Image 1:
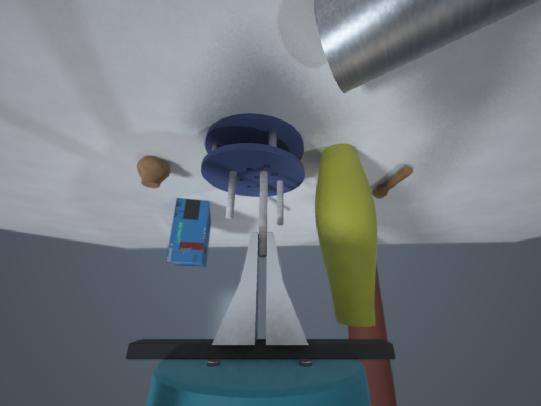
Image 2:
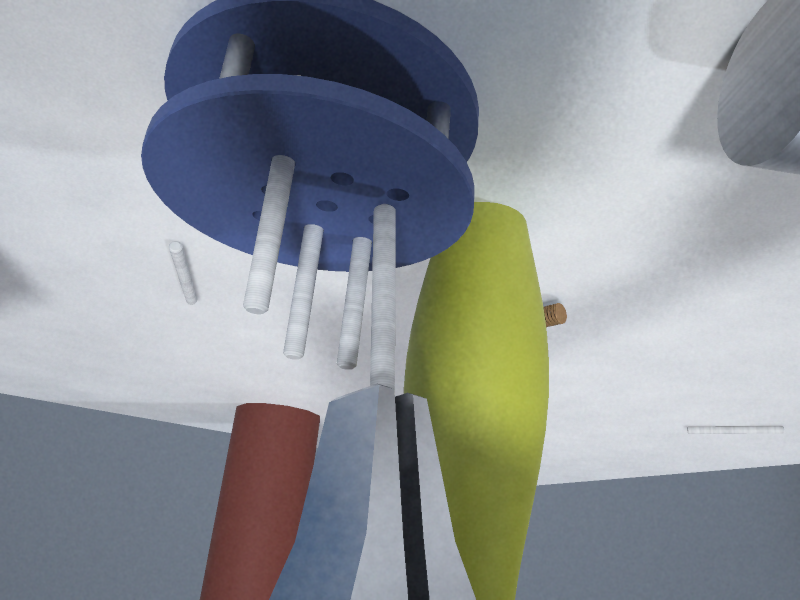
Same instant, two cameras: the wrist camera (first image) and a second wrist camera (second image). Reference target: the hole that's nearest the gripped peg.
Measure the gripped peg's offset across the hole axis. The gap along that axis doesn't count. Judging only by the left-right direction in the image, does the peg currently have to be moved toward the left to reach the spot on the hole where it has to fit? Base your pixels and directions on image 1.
No

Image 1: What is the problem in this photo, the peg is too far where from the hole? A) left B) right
A

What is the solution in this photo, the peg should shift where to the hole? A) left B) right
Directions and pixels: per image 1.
B

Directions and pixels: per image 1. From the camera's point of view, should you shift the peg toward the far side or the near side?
The near side

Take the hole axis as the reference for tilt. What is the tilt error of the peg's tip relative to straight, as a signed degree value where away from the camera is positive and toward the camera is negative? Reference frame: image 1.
+6°

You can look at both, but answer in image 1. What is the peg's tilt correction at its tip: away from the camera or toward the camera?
The tip needs 6° toward the camera.
